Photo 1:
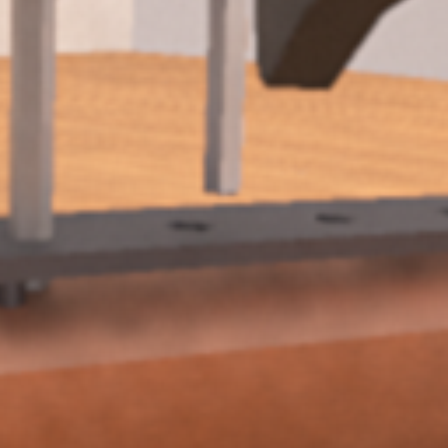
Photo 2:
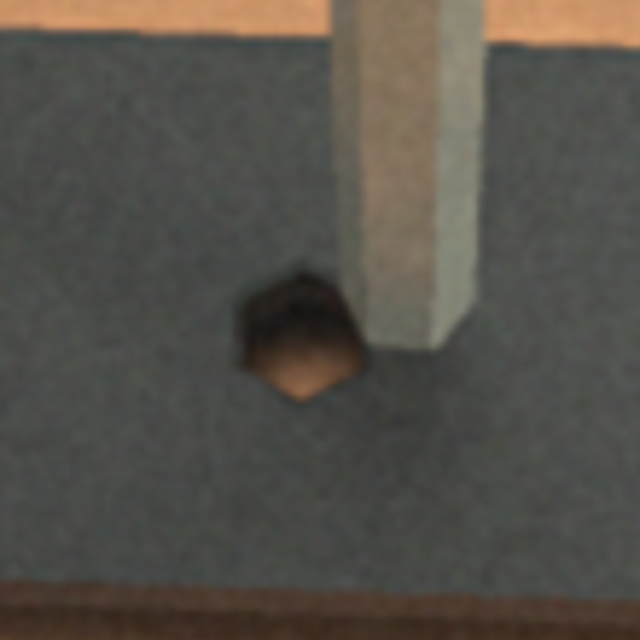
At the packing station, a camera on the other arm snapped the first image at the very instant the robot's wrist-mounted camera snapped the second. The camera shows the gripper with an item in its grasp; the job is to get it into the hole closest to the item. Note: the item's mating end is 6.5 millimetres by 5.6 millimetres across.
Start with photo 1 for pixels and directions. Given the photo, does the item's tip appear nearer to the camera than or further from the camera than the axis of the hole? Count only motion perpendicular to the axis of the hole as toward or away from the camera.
further

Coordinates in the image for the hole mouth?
x=189, y=225

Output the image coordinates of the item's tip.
x=221, y=192

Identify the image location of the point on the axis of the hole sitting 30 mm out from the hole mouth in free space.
x=196, y=29

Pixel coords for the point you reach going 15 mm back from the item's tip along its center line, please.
x=225, y=95

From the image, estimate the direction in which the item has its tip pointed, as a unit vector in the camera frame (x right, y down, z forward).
[-0.01, 0.96, 0.28]

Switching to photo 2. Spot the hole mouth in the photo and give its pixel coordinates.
x=303, y=330

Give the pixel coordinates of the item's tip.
x=407, y=298

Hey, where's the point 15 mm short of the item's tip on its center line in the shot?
x=407, y=156

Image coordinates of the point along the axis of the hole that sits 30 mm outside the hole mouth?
x=282, y=33

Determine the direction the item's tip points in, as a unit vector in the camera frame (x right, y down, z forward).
[0.00, 0.41, 0.91]

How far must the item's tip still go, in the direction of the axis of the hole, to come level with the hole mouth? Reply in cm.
0.49 cm

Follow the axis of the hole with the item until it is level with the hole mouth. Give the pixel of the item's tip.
x=407, y=339

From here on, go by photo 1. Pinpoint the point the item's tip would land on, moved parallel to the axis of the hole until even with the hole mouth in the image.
x=220, y=224

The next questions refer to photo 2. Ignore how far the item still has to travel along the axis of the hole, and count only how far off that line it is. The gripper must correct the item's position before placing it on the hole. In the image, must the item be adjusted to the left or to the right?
To the left

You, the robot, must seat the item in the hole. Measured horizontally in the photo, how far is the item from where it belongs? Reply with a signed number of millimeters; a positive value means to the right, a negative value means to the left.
+5.2 mm
